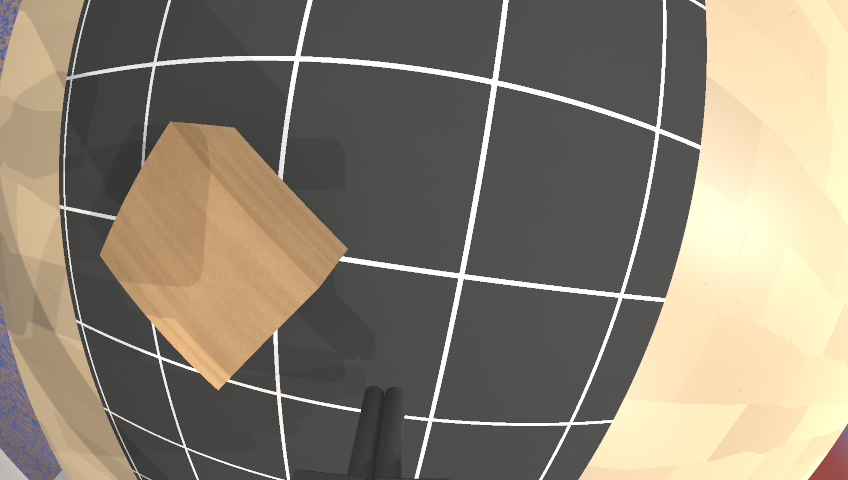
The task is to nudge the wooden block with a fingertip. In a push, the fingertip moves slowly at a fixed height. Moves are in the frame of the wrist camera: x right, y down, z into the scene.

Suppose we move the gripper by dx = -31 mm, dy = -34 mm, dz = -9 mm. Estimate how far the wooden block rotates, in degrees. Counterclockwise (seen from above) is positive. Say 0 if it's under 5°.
0

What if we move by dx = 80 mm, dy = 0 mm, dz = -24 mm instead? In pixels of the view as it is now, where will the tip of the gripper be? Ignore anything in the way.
[657, 411]
